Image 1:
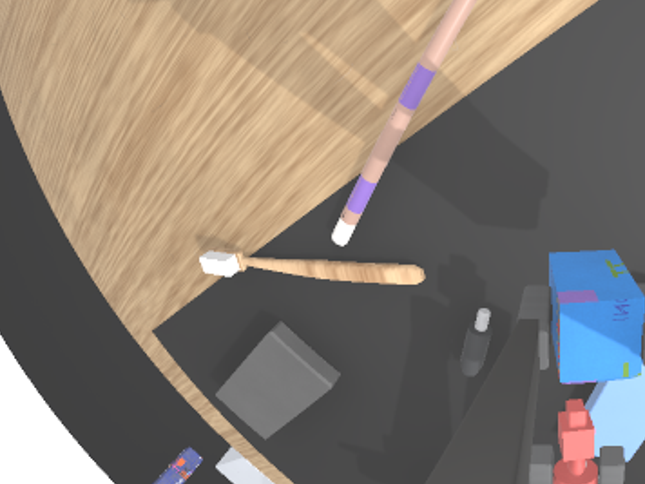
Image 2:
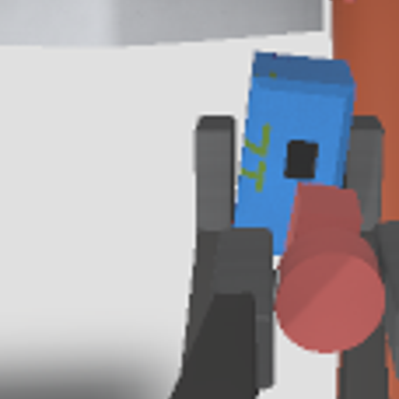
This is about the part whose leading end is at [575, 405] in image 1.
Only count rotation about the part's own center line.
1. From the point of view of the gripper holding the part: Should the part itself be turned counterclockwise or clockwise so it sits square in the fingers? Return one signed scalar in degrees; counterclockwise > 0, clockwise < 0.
12
